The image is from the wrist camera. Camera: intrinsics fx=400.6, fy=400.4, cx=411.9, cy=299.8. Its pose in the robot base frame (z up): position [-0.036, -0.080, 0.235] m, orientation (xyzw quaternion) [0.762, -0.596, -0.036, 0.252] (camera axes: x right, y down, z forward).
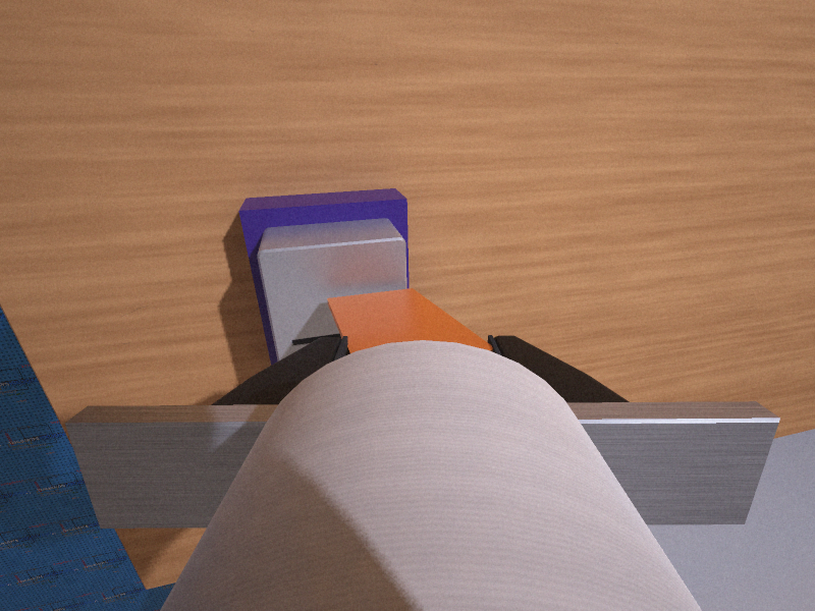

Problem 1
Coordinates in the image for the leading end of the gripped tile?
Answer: (371, 295)
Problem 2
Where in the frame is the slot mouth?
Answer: (335, 337)
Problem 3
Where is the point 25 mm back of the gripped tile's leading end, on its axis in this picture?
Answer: (383, 310)
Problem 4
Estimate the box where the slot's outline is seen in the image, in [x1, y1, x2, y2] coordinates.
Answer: [292, 329, 376, 345]
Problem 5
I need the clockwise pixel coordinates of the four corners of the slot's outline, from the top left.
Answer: (292, 340), (376, 329), (376, 334), (293, 345)
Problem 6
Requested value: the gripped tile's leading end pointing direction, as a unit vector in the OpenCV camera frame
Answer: [-0.30, -0.24, 0.92]
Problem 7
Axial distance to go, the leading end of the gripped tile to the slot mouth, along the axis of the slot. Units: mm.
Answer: 5.2 mm
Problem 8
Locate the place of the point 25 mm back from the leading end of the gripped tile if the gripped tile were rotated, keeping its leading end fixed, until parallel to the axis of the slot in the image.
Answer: (380, 321)
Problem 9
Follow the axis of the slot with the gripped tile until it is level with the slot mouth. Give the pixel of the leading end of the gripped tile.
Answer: (369, 291)
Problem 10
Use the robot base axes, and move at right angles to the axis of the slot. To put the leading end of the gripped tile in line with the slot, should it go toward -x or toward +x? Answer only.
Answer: -x
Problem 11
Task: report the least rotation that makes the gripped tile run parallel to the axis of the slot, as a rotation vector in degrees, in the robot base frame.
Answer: [0, -11, 0]
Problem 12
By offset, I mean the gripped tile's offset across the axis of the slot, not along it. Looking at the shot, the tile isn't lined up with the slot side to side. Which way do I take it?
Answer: Left
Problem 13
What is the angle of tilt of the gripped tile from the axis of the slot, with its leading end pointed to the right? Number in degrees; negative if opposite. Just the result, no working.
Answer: -5.0
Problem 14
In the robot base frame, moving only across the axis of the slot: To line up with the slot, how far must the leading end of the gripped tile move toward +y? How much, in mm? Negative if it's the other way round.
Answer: 10.1
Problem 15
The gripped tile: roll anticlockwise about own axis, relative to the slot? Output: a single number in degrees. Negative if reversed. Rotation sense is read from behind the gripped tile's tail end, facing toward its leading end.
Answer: -1.4
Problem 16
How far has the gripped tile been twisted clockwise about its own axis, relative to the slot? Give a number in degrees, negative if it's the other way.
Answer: 1.4
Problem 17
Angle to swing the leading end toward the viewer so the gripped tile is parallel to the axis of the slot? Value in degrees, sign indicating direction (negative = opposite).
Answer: 10.2
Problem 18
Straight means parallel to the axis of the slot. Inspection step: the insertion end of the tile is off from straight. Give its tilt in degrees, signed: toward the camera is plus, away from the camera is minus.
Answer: -10.2°
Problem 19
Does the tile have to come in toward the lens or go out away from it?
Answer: out
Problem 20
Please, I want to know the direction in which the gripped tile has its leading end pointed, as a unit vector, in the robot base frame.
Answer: [-0.20, 0.00, -0.98]
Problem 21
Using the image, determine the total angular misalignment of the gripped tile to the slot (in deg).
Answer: 11.3°
